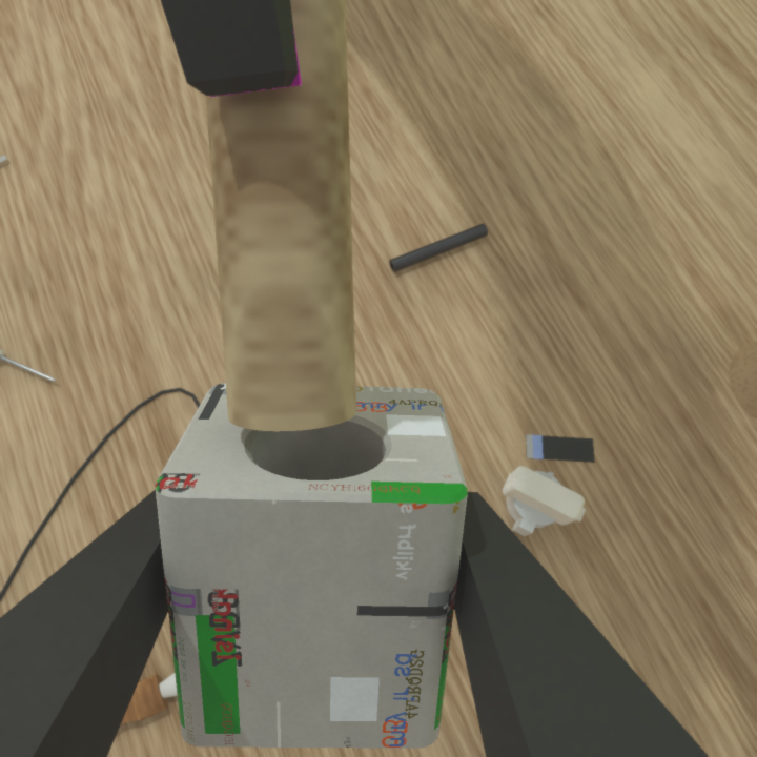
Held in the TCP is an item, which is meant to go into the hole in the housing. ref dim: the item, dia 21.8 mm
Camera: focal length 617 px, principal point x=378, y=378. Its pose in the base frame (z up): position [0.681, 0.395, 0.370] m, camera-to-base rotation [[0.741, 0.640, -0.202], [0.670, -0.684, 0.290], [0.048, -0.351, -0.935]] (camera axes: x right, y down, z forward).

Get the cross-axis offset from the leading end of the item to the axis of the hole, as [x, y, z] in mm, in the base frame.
[3.7, 2.5, 0.6]
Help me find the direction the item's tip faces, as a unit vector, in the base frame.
[0.60, -0.60, -0.53]
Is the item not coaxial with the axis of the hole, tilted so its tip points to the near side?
Yes
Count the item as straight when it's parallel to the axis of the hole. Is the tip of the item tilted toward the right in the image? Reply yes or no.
yes
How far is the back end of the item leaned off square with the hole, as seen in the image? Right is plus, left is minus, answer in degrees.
-2.5°
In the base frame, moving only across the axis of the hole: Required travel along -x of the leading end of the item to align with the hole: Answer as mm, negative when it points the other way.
-3.7
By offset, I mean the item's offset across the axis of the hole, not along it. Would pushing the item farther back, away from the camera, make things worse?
Yes
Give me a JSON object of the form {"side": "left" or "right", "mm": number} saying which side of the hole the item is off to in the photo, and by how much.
{"side": "left", "mm": 4.4}
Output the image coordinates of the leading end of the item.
x=293, y=413
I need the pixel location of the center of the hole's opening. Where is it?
x=318, y=441
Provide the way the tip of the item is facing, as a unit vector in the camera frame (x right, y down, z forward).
[0.02, 0.98, 0.20]
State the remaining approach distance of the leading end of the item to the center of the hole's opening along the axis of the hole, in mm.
4.9 mm
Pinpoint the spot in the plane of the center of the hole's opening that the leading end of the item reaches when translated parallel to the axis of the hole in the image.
x=293, y=438
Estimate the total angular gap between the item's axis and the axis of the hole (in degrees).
11.4
